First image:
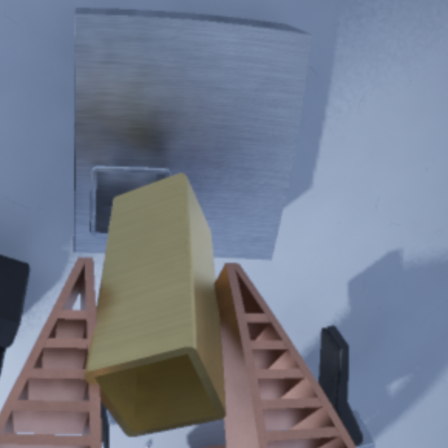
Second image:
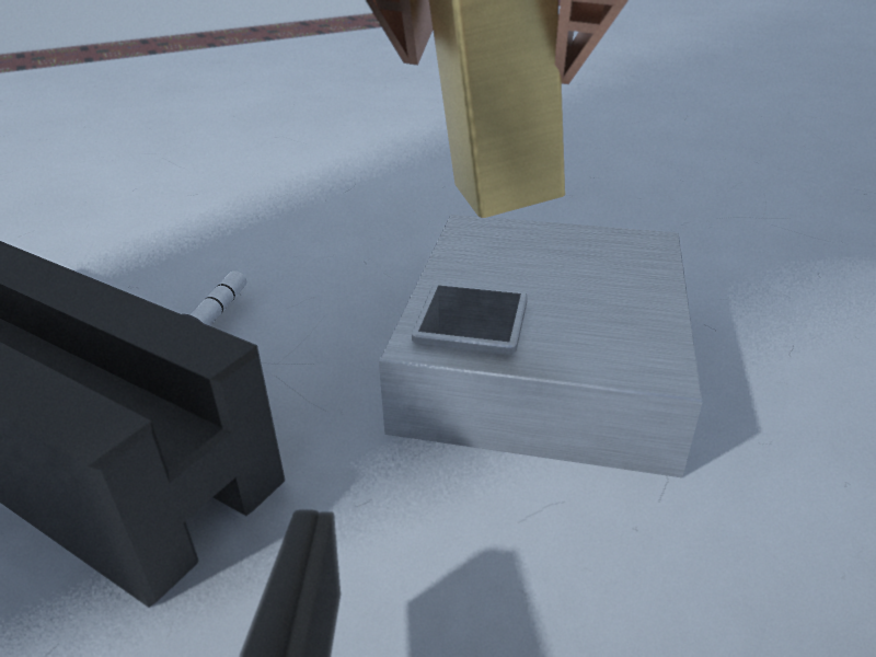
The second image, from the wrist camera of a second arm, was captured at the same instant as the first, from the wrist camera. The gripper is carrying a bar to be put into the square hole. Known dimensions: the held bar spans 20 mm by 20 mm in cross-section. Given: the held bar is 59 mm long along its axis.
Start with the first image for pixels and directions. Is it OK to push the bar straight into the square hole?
Not yet. Swing the bar's back end 7.4 degrees right and 3.1 degrees toward the camera, pivoting on its tip. Roll it 28.3 degrees clockwise, as seen from its back end. Shift the bar 8.5 mm left and 8.1 mm away from the camera. Then guide it straight in.
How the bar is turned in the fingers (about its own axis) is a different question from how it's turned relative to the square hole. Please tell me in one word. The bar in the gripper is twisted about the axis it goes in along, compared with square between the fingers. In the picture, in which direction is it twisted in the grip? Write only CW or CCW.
CCW
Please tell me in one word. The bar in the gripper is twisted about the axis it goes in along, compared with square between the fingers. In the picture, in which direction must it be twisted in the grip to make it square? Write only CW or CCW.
CW
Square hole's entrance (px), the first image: x=129, y=204
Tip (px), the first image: x=162, y=216
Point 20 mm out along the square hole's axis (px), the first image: x=134, y=235
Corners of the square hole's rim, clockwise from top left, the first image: x=96, y=171, x=166, y=174, x=160, y=234, x=94, y=232
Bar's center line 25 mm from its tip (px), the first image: x=162, y=276
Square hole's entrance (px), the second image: x=471, y=311
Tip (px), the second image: x=508, y=188
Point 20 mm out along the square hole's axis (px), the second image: x=472, y=236
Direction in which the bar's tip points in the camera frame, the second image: [0.14, 0.78, 0.61]
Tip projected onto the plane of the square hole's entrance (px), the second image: x=503, y=293
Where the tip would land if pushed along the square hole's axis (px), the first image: x=152, y=175
